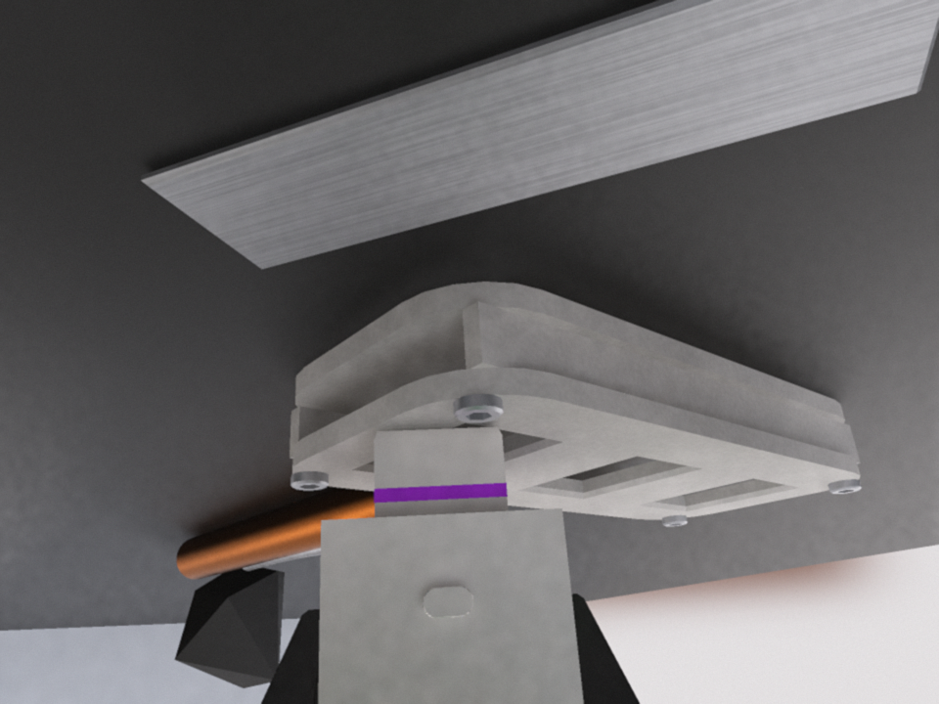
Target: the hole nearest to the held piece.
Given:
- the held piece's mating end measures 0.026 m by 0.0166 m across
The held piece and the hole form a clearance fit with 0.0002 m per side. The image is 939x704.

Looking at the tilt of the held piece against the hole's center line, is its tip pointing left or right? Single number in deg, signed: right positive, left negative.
0

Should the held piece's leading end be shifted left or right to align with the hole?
Right

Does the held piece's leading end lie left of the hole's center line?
Yes

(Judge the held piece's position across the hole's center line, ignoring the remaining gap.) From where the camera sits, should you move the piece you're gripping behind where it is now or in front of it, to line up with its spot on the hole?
Behind

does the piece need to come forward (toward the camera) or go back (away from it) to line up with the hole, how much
back, 4.7 mm

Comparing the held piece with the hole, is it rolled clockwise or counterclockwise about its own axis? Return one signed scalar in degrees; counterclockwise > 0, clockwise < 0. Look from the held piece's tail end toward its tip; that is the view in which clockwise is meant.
35

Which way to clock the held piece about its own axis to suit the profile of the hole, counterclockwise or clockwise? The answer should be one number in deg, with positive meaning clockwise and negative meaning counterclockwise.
35

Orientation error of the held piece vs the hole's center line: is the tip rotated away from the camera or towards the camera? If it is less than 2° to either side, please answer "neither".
neither

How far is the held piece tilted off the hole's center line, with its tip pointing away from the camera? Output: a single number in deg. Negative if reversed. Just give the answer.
-1

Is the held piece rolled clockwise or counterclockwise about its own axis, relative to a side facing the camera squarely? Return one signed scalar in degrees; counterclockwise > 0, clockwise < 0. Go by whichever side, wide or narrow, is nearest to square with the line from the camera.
-3

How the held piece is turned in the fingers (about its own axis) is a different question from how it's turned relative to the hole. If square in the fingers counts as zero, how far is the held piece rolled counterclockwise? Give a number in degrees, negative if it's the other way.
-4
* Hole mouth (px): [453, 456]
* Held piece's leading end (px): [434, 452]
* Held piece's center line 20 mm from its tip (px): [440, 595]
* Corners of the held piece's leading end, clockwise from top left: [377, 431], [497, 426], [479, 468], [382, 472]
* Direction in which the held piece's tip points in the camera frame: [-0.06, -0.93, 0.37]
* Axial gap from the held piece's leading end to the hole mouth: 0.4 mm
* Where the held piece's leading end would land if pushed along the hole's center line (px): [434, 449]
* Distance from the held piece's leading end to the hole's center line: 5.5 mm
